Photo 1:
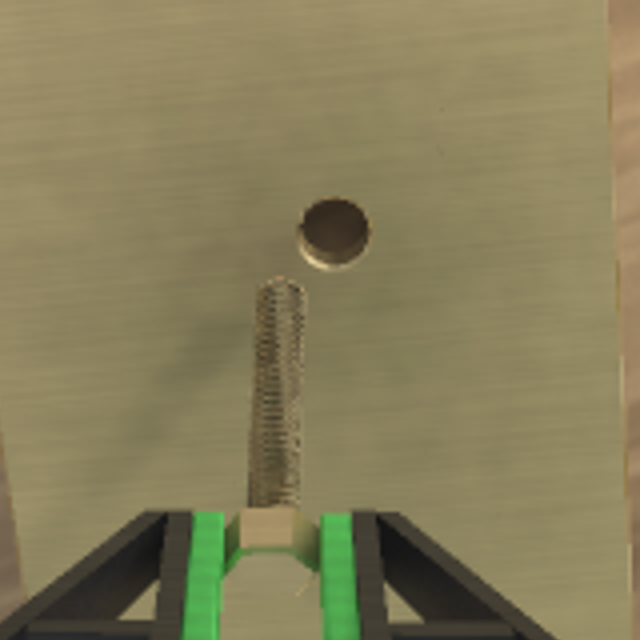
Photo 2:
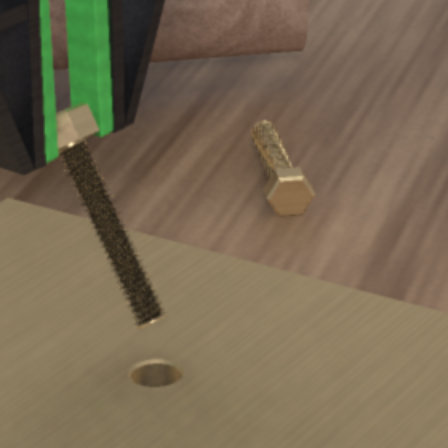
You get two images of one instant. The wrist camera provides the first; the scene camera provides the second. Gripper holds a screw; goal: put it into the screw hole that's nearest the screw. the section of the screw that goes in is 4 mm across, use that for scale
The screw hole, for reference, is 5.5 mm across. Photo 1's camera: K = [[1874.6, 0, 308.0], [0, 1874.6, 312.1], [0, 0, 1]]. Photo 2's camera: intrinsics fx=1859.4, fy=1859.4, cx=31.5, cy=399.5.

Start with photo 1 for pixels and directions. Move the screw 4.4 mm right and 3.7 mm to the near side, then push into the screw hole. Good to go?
No. Swing the screw's rear end 3 degrees right and 32 degrees to the near side, pivoting on its leading end. Then make that move, and guide it straight in.
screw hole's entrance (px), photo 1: (334, 233)
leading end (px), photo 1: (280, 293)
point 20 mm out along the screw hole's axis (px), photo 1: (342, 314)
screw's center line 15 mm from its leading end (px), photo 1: (274, 452)
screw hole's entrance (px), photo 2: (155, 372)
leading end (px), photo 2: (152, 322)
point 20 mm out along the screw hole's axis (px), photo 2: (149, 207)
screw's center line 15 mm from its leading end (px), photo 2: (96, 200)
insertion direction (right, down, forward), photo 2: [0.06, 0.86, 0.50]
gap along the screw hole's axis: 3.3 mm
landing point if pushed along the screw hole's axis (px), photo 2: (153, 347)
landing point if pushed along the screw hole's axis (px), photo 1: (280, 280)

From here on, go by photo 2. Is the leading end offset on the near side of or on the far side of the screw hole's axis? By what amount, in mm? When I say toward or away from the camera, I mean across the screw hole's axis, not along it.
5.8 mm to the far side

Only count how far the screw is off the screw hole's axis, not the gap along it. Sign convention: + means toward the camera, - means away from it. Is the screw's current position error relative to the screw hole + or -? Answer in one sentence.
The error is -.
